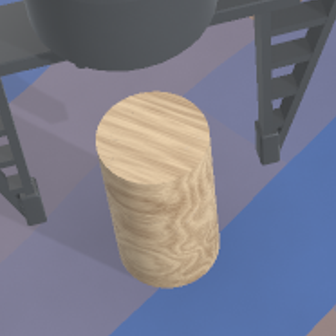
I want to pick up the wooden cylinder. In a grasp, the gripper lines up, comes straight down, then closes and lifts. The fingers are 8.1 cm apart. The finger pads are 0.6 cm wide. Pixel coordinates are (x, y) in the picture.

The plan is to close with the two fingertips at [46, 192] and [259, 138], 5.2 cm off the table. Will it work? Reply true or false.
true
